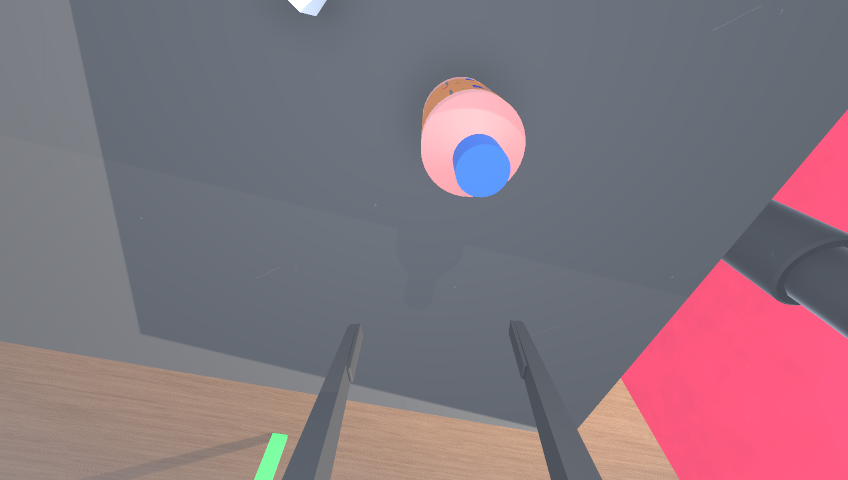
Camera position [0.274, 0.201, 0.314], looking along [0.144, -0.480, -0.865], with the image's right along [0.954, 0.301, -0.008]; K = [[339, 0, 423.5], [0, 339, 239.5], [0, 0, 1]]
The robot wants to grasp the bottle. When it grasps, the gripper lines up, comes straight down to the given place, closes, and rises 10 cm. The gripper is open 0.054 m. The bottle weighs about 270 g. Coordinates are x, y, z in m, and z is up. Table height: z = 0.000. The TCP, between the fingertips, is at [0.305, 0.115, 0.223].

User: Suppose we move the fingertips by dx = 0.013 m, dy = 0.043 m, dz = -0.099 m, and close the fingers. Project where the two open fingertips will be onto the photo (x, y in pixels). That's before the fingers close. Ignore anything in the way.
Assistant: [429, 154] and [525, 150]

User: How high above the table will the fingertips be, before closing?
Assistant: 0.124 m

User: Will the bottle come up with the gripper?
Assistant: Yes.
